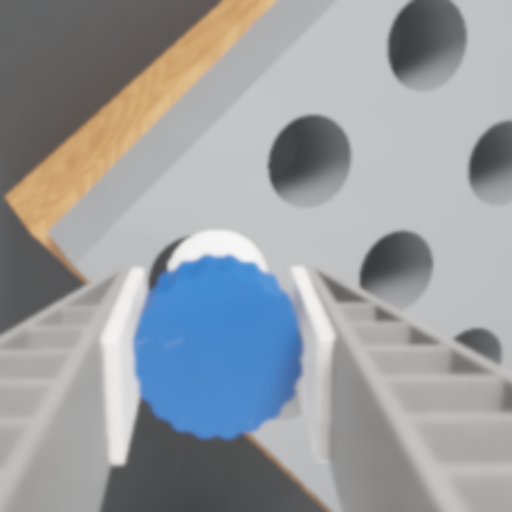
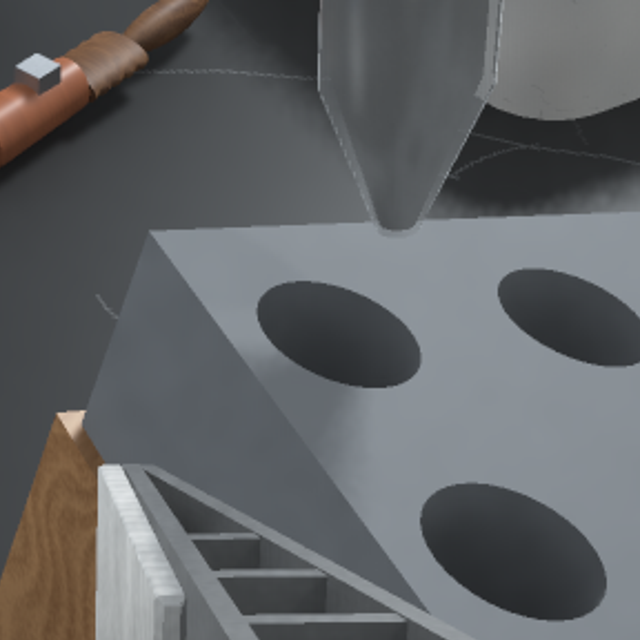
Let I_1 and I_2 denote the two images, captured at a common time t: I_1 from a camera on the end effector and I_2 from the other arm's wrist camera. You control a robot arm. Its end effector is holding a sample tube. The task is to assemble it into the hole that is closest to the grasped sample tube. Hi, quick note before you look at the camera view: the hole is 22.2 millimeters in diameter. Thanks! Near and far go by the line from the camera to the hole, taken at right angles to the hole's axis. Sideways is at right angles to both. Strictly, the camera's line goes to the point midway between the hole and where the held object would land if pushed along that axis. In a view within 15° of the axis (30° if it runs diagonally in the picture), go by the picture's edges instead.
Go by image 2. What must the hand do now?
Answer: Tilt the sample tube's back end 21 deg right and 2 deg to the near side, pivoting on its tip. Shift the sample tube 1 mm left and 8 mm to the near side. Then push it straight in.
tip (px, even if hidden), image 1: [216, 262]
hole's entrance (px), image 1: [192, 281]
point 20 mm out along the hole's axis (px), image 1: [222, 306]
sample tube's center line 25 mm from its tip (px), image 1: [217, 289]
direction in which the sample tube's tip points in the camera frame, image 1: [0.01, -0.30, 0.96]
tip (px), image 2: [397, 229]
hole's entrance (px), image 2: [339, 332]
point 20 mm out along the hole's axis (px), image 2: [402, 199]
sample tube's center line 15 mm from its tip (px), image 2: [403, 113]
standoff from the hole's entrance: 12 mm
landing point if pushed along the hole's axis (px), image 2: [359, 307]
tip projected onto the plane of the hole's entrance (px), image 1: [198, 249]
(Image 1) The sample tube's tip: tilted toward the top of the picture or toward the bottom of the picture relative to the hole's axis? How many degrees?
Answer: 3 deg down
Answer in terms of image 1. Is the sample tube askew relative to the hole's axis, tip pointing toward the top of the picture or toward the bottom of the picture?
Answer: down
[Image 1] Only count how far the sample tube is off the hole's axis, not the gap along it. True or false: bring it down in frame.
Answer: True
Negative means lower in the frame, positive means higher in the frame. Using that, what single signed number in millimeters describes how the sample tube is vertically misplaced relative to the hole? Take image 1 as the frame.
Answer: +8 mm
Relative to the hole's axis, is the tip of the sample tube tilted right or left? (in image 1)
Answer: right
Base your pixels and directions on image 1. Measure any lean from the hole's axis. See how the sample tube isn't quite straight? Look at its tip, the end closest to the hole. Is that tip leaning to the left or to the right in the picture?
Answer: Right
